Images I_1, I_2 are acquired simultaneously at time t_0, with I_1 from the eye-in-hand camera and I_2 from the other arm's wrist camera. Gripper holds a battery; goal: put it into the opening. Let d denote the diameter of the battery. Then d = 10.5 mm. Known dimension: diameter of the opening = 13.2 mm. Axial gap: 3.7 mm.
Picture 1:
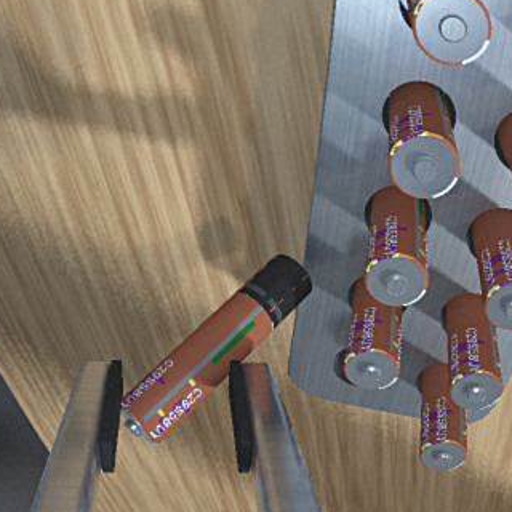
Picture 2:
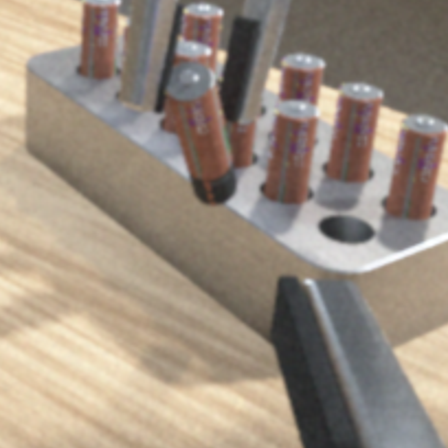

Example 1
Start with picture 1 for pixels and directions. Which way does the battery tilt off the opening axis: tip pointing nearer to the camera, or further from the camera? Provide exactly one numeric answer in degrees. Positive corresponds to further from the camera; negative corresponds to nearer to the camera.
-18

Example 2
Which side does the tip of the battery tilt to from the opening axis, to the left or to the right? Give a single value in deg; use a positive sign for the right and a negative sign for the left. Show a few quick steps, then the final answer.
Tip at (293, 273)
30 mm back along its center line: (189, 373)
If it were straight, that would be at (262, 377)
The difference has a component of 80.8 px to the left
At about 5.65 px/mm, that's 80.8 / 5.65 = 14.3 mm
Its tail end leans asin(14.3 / 30) = 28° that way, so its tip points to the right
So: 28

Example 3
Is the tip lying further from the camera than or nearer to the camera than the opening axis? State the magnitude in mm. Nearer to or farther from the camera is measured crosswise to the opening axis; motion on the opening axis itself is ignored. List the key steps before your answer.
Picture 1: tip at (293, 273), opening at (360, 366)
Picture 2: tip at (215, 187), opening at (346, 229)
Let g be the gap along the axis, d the offset away from picture 1's camera, and s the offset to the right in picture 1
s ≈ -18.1 mm
In picture 1 it looks -17.1 mm out along the axis: 0.7 g + 0.72 d + 0.07 s = -17.1
In picture 2 it looks 4.8 mm out along the axis: 0.87 g - 0.33 d + 0.38 s = 4.8
Solving: g = 3.7 mm, d = -25.6 mm
So: Nearer, 25.6 mm
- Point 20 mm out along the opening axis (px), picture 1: (351, 432)
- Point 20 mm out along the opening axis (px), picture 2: (359, 152)
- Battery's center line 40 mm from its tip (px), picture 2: (191, 91)
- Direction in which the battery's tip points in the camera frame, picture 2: [0.20, 0.48, 0.85]
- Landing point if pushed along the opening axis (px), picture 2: (213, 200)
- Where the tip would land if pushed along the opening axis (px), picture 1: (296, 263)

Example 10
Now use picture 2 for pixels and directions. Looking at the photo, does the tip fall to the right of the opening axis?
No
